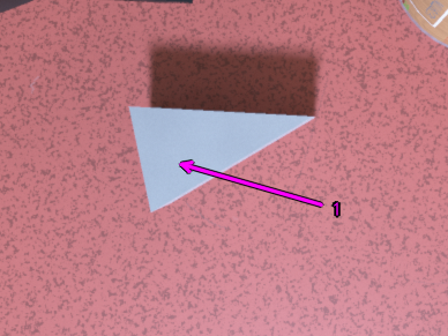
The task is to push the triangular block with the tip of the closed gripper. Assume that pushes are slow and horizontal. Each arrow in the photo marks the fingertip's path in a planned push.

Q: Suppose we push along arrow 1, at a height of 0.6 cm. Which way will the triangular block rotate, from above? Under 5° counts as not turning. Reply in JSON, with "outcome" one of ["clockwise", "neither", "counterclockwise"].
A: {"outcome": "clockwise"}
